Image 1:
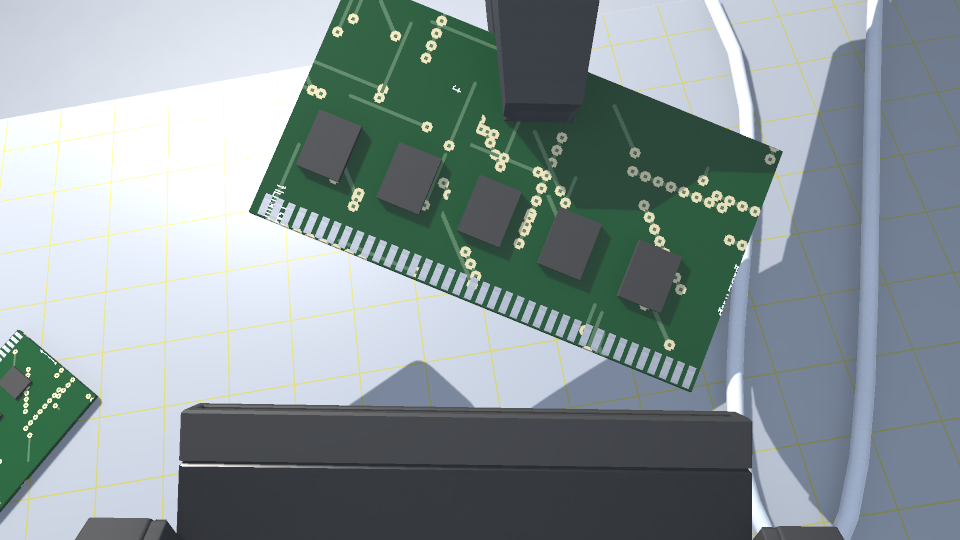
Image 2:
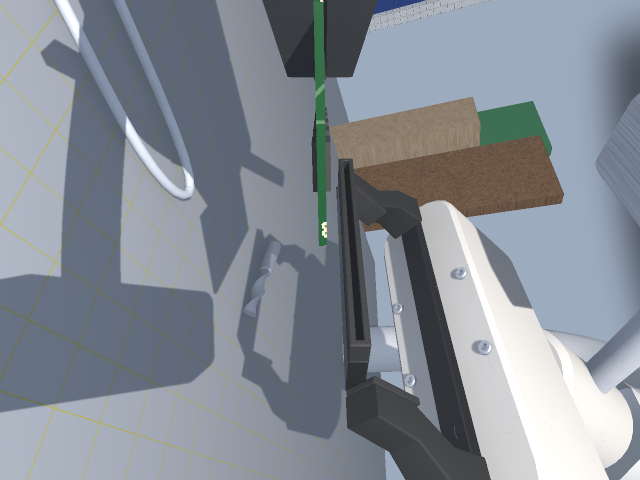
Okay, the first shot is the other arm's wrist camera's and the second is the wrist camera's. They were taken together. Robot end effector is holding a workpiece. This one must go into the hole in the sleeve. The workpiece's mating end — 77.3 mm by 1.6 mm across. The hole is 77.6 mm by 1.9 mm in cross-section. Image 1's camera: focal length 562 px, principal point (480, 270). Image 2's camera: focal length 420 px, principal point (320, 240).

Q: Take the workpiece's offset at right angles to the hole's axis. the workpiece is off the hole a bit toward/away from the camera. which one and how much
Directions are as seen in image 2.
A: toward, 1 mm

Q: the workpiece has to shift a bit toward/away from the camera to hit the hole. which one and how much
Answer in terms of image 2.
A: away, 1 mm

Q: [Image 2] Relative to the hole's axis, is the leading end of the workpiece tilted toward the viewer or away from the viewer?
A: Toward

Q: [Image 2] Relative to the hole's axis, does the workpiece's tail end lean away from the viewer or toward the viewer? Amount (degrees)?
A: Away, 21°

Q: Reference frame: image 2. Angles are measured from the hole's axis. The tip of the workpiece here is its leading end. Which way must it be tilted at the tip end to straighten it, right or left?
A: left

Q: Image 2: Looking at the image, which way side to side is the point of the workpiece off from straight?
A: Right
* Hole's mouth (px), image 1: (468, 410)
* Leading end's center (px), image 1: (469, 302)
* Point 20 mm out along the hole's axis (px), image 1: (471, 273)
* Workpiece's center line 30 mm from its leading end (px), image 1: (538, 134)
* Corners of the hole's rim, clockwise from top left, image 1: (207, 407), (213, 405), (720, 413), (726, 415)
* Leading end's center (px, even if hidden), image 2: (322, 191)
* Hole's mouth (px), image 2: (351, 230)
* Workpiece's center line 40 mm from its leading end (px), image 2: (319, 34)
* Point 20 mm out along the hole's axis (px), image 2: (355, 177)
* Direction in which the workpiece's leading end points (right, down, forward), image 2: [0.02, 0.92, 0.39]
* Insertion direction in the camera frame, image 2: [0.00, 0.72, 0.70]
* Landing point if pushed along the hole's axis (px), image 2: (322, 231)
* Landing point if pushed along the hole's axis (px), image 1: (467, 398)

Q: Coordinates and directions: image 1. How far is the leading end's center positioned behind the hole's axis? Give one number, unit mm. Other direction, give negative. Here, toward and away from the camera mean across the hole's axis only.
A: 9

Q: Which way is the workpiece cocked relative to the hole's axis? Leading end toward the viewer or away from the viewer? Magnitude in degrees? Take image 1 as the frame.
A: Toward, 1°
